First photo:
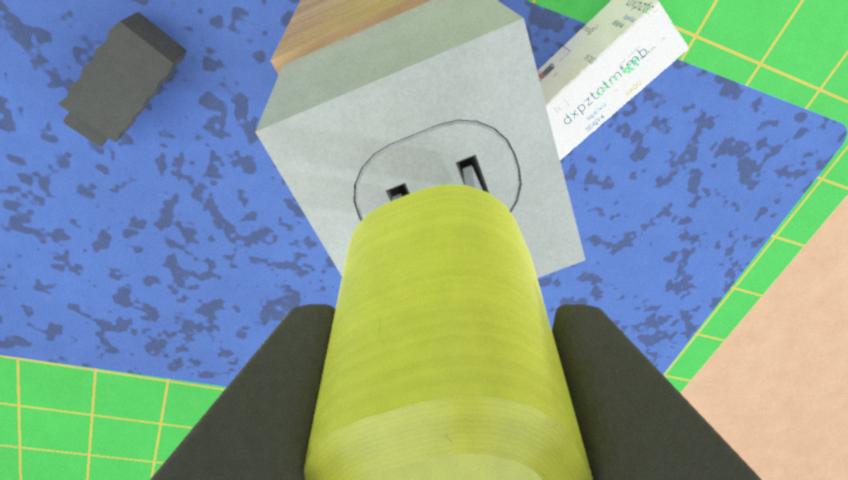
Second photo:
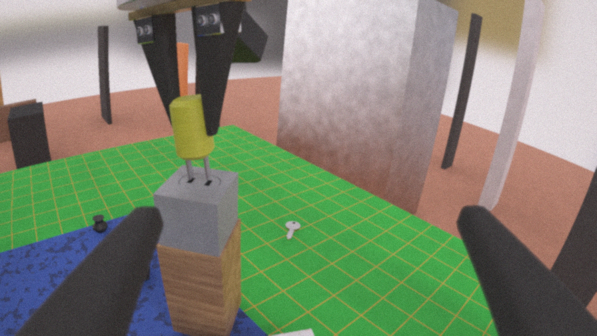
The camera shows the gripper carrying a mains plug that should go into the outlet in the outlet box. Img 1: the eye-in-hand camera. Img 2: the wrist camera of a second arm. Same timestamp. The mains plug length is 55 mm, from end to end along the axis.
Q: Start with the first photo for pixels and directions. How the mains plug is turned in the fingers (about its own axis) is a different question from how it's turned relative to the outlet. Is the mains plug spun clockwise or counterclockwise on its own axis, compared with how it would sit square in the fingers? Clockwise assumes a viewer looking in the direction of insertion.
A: Counterclockwise

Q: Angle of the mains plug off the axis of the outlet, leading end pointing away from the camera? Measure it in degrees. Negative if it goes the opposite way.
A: -1

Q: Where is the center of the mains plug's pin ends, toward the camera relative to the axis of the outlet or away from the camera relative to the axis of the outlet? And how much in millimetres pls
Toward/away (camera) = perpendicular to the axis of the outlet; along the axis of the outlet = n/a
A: Toward, 0.6 mm

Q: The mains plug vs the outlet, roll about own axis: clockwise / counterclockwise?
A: Counterclockwise

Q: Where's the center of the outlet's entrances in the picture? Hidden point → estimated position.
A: [438, 193]

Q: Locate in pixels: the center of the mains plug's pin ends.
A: [438, 195]

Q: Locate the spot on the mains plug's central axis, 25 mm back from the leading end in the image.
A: [443, 292]

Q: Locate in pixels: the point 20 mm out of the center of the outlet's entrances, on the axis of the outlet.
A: [458, 258]

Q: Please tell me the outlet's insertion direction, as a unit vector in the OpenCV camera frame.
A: [-0.12, -0.54, 0.84]

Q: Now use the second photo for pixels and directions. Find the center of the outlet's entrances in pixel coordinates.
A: [199, 181]

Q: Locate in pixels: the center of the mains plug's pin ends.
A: [199, 178]

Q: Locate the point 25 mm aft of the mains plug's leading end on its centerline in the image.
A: [194, 143]

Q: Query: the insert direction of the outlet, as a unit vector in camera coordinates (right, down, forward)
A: [-0.09, 0.91, 0.41]

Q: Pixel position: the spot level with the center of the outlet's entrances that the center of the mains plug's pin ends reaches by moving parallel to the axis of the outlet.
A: [199, 181]

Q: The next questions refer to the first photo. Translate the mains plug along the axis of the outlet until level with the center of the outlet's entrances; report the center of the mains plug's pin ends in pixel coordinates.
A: [437, 190]

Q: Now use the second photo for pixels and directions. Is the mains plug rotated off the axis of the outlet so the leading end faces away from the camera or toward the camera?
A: Toward

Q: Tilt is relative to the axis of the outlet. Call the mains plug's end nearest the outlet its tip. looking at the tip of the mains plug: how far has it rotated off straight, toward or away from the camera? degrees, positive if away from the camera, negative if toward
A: -3°

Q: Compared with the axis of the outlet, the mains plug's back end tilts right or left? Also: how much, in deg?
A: Left, 7°

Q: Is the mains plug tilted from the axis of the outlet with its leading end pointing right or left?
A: Right
